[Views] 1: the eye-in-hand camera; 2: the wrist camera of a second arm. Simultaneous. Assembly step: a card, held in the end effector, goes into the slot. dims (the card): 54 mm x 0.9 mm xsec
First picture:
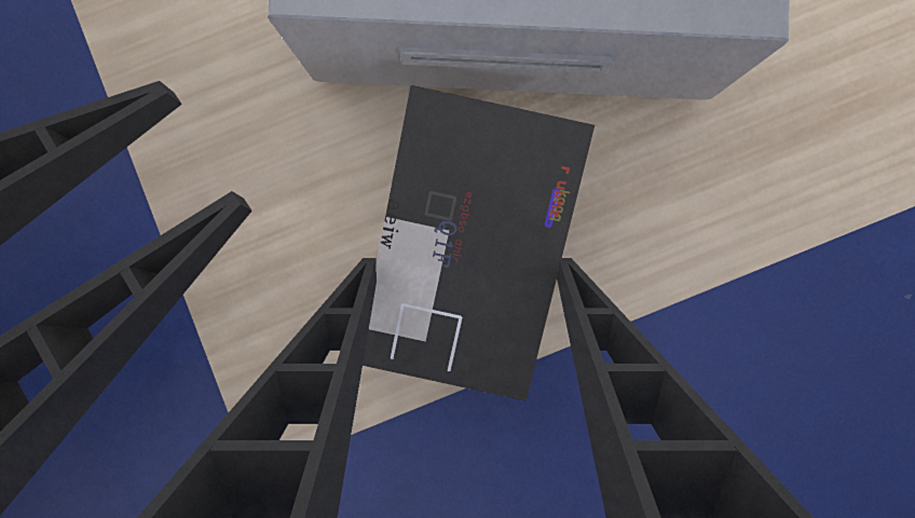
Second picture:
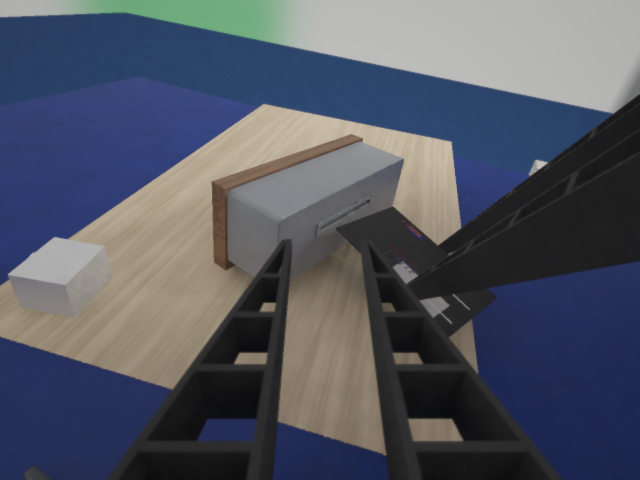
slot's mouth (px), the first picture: [505, 63]
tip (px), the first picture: [502, 104]
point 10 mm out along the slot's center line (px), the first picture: [503, 97]
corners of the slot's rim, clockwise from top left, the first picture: [410, 57], [601, 66], [598, 70], [411, 61]
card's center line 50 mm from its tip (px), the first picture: [465, 272]
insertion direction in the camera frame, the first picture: [0.05, -1.00, 0.04]
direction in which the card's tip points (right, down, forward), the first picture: [0.21, -0.96, -0.17]
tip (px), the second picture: [366, 216]
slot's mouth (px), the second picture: [347, 214]
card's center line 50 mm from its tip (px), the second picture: [424, 271]
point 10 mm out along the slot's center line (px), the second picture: [360, 220]
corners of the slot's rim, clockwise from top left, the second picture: [321, 227], [370, 199], [369, 202], [320, 231]
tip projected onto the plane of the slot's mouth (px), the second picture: [348, 207]
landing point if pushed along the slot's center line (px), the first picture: [505, 57]
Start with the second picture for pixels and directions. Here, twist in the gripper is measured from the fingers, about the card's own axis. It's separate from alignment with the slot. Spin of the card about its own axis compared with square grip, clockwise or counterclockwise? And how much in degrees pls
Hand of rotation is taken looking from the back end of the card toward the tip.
counterclockwise, 2°
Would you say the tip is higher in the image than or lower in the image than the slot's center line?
higher
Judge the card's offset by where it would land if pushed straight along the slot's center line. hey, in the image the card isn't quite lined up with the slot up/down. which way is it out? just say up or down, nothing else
up
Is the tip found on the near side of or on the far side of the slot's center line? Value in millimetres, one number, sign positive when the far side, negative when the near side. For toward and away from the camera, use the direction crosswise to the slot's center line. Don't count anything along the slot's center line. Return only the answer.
-2.9
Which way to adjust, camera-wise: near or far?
Far.
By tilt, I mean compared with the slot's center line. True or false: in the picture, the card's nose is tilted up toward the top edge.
True
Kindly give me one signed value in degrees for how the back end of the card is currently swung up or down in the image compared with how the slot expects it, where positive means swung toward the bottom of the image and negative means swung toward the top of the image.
+15°
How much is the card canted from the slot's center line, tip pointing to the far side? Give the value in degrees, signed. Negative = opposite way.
1
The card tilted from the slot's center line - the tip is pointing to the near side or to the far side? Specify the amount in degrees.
far side, 1°
